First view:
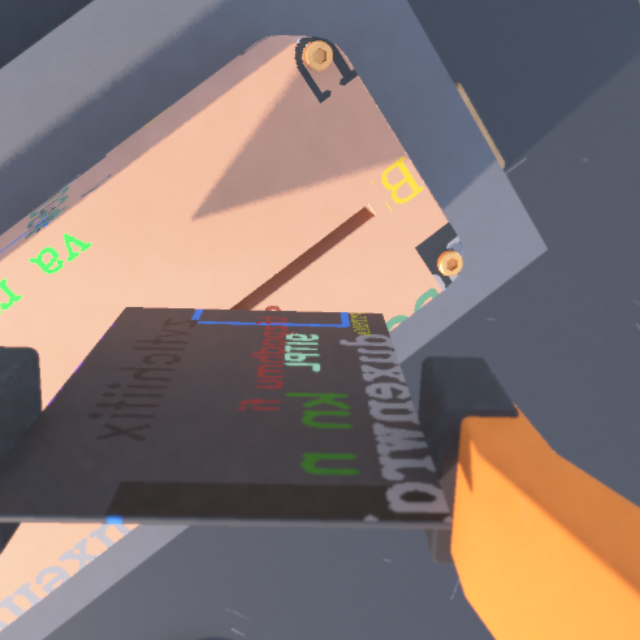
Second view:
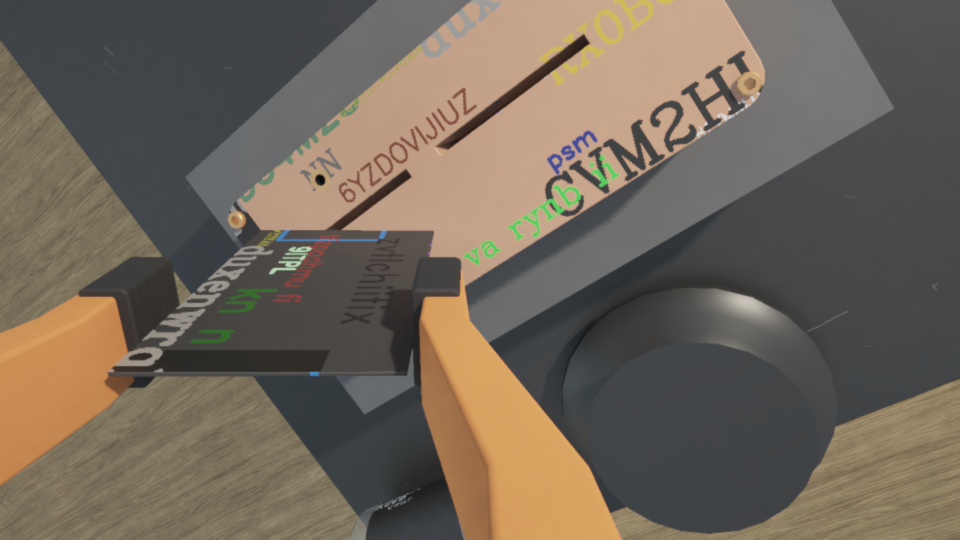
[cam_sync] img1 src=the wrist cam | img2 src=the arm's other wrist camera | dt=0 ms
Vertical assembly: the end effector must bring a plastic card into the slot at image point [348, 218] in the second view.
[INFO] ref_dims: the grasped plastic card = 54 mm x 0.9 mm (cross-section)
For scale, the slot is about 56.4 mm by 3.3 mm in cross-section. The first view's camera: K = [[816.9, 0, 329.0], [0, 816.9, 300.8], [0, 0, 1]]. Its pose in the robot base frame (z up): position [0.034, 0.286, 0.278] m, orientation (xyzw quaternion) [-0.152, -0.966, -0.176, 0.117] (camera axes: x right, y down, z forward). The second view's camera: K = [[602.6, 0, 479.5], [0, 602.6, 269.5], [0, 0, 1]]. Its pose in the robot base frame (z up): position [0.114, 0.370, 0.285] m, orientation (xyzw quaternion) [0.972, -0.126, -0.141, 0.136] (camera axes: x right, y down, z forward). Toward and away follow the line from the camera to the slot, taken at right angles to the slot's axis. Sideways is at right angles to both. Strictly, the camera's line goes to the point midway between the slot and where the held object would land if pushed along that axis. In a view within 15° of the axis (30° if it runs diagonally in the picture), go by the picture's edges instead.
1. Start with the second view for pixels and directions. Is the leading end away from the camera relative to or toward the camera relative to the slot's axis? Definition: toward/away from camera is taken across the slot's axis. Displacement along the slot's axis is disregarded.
Toward
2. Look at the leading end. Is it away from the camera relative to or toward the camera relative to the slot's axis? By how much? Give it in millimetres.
Toward, 8.1 mm
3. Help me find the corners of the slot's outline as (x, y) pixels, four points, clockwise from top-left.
[290, 256], [405, 169], [411, 177], [296, 263]
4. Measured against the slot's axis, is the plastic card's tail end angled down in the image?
Yes
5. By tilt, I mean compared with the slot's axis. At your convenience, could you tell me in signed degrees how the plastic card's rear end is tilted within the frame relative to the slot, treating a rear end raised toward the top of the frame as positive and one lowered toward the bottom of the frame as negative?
-10°
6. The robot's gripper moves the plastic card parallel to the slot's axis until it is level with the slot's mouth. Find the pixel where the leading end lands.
[372, 218]
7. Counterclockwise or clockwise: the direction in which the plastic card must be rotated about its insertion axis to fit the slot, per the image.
counterclockwise
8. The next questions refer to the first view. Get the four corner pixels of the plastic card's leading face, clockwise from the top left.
[132, 306], [375, 312], [375, 317], [133, 310]
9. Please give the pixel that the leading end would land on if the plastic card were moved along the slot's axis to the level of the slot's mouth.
[239, 286]
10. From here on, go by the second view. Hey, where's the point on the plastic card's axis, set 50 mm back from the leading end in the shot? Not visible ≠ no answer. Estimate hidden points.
[307, 295]
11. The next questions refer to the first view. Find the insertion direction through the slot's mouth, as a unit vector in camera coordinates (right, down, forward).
[-0.28, -0.31, 0.91]
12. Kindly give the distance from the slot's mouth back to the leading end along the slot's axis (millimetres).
18.5 mm
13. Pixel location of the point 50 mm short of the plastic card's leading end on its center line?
[235, 400]
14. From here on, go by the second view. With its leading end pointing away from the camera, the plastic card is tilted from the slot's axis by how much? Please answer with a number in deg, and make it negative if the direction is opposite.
+12
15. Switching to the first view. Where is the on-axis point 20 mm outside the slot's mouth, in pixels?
[297, 308]
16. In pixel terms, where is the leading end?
[255, 311]
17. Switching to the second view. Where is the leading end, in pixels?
[348, 231]
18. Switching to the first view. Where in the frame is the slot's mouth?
[276, 282]
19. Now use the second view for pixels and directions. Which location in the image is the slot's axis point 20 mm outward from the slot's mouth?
[320, 232]
